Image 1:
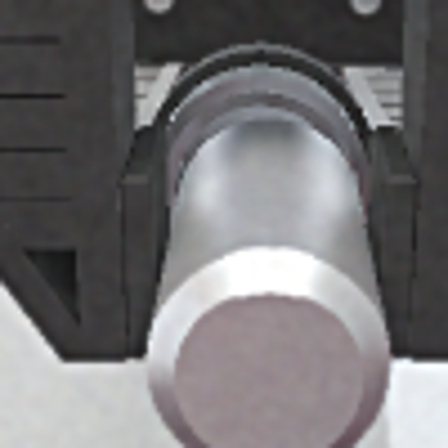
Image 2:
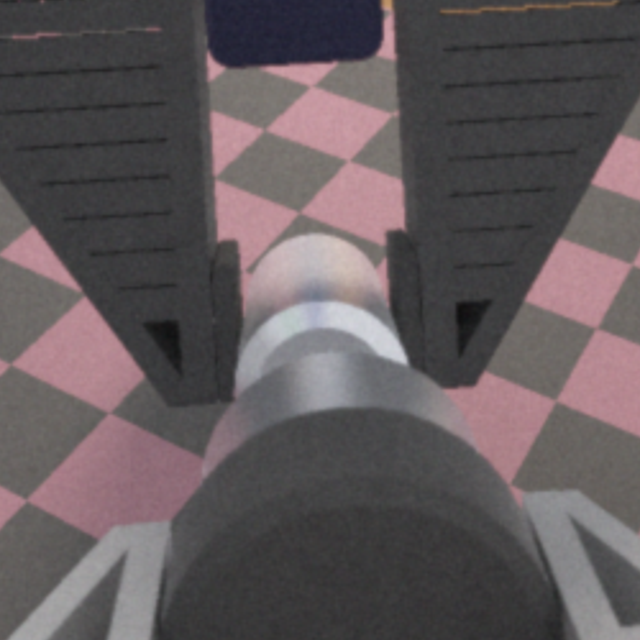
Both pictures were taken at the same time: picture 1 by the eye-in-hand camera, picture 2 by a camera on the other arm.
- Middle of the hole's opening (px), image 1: [259, 193]
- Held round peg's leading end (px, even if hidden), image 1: [268, 204]
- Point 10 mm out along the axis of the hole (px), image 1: [259, 210]
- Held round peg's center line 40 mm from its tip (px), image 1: [268, 370]
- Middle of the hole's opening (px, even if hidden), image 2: [342, 486]
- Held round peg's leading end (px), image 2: [323, 395]
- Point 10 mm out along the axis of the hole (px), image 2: [336, 434]
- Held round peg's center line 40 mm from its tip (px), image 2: [315, 301]
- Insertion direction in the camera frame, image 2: [0.04, 0.14, -0.99]
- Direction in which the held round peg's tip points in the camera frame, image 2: [0.03, 0.03, -1.00]
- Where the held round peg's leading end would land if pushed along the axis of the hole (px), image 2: [330, 469]
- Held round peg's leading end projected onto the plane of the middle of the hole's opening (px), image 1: [268, 178]

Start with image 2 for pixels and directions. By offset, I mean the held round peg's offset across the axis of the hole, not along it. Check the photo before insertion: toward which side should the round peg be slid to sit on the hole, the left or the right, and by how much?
The right, 0.8 mm

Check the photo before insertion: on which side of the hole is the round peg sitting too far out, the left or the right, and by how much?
The left, 0.8 mm

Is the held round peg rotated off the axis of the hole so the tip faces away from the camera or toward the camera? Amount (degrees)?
Toward, 6°

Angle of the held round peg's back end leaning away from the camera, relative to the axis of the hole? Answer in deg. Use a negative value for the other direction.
+6

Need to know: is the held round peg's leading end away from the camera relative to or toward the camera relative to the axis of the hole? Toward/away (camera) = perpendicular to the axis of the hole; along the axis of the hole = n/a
Toward
